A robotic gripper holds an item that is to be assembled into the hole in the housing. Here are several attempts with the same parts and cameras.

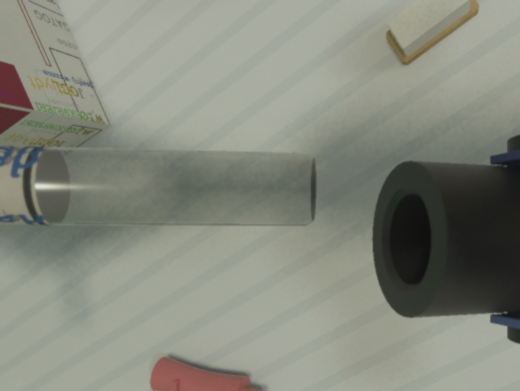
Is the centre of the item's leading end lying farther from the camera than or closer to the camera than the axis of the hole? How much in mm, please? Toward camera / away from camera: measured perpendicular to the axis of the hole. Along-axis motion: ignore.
1 mm closer
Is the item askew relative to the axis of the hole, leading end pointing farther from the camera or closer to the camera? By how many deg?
12° closer
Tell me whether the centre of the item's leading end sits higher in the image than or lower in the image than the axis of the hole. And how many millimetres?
7 mm higher
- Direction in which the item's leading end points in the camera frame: [1.00, 0.00, 0.10]

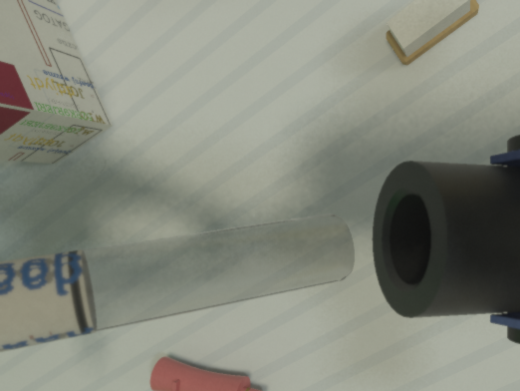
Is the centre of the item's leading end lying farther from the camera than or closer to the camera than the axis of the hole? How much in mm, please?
2 mm farther
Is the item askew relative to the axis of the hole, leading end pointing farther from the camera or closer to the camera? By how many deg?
4° farther
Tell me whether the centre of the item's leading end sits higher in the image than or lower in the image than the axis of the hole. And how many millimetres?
1 mm lower
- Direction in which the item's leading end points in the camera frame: [0.92, -0.15, 0.37]

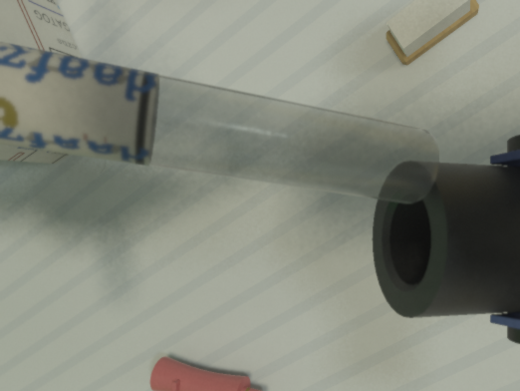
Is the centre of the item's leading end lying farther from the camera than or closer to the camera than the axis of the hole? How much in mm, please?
7 mm closer
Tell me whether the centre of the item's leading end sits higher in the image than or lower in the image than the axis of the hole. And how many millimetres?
10 mm higher
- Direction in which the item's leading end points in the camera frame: [0.95, 0.11, 0.30]
